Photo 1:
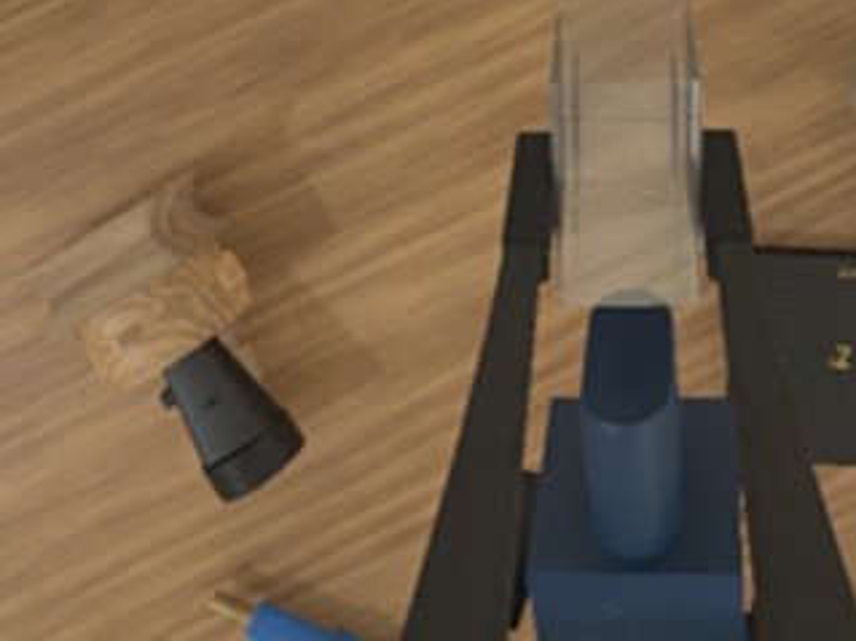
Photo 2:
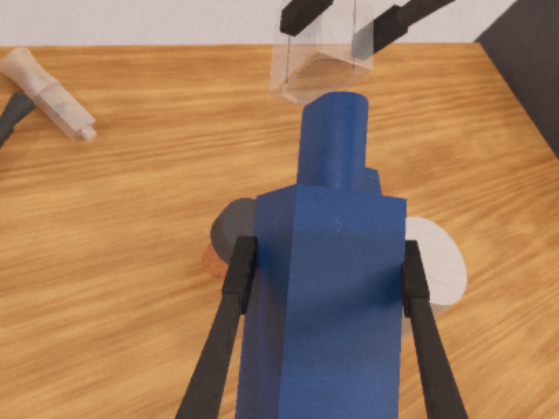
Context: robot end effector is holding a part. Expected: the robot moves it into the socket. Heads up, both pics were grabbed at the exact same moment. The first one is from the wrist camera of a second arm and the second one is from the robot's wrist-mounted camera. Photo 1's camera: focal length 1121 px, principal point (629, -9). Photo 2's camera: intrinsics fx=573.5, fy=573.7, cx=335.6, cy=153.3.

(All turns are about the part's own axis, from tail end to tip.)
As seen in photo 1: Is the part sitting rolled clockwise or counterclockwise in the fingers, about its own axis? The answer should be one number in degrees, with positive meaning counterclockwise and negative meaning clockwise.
25
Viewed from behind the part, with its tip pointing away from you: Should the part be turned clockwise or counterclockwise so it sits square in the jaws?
counterclockwise
